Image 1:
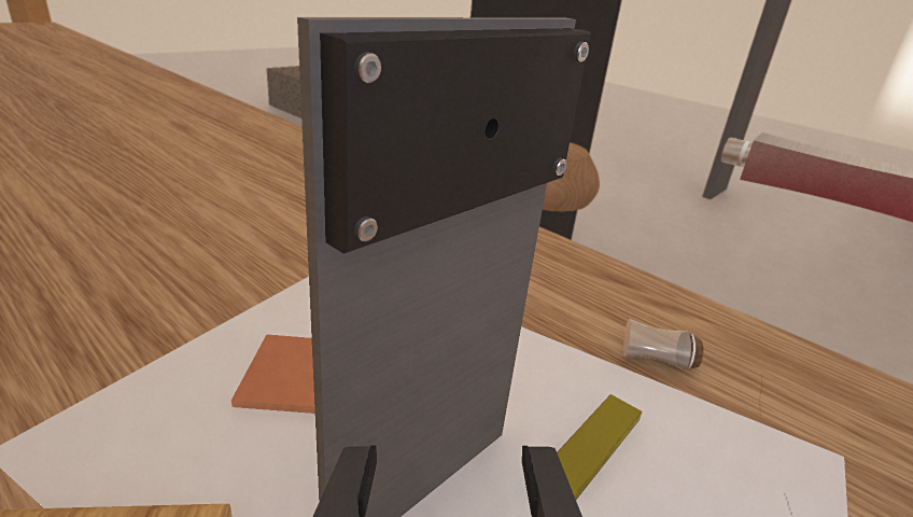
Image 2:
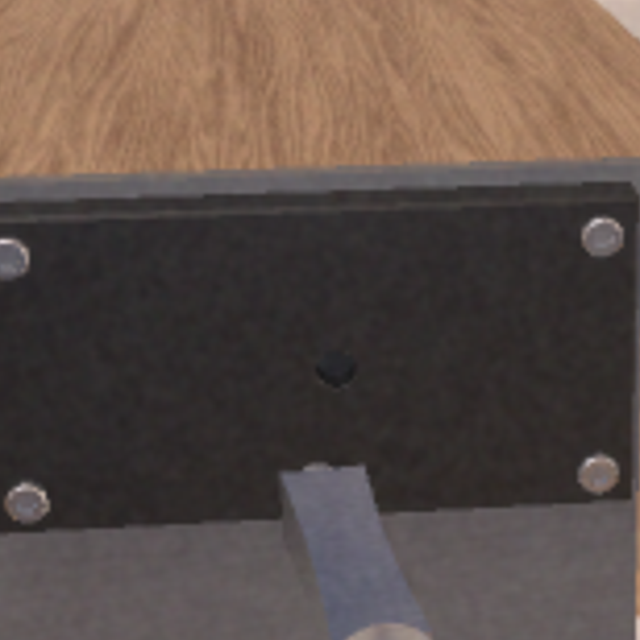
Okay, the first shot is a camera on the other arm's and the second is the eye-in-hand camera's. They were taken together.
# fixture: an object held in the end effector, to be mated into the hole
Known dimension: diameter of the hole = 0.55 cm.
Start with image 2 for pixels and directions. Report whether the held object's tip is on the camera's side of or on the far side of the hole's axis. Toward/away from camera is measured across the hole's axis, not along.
Camera's side
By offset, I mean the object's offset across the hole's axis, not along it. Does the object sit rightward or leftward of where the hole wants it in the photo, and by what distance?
Leftward, 3 mm
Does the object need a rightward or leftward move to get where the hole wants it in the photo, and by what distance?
Rightward, 3 mm
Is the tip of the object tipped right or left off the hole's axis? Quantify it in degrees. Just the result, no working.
Left, 7.1°
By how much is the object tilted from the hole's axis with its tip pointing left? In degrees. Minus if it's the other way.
7.1
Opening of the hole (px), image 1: (492, 128)
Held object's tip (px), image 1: (725, 149)
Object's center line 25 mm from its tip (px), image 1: (874, 185)
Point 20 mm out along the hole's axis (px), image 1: (552, 148)
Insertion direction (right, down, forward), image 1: [-0.72, -0.38, 0.57]
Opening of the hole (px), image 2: (336, 370)
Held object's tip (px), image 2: (316, 483)
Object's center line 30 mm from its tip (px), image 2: (365, 623)
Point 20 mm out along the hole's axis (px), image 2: (341, 427)
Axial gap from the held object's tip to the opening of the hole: 61 mm
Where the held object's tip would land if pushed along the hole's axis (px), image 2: (307, 292)
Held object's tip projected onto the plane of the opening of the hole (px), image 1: (488, 85)
